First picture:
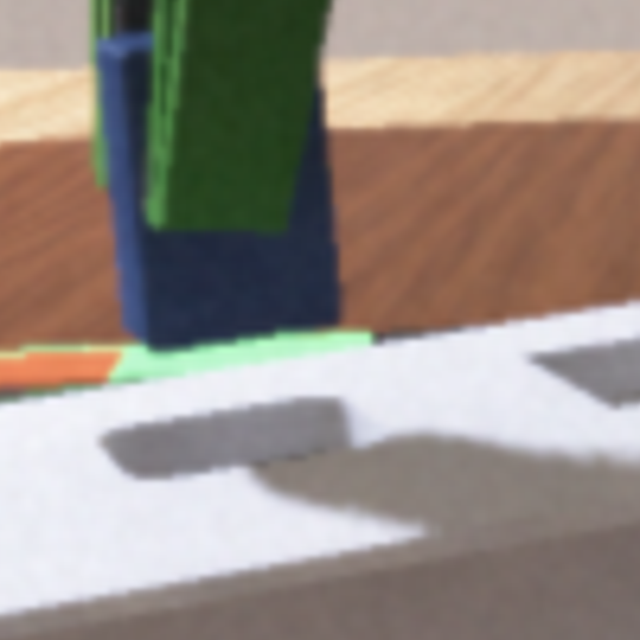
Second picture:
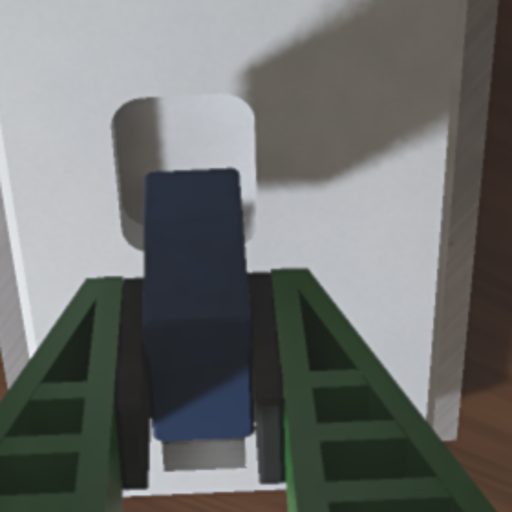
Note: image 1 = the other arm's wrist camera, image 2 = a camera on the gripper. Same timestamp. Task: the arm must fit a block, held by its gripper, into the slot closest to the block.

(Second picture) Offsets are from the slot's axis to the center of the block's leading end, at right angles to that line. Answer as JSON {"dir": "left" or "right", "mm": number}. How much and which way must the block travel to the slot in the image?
{"dir": "left", "mm": 0.9}
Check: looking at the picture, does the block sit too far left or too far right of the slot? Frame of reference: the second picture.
Too far right
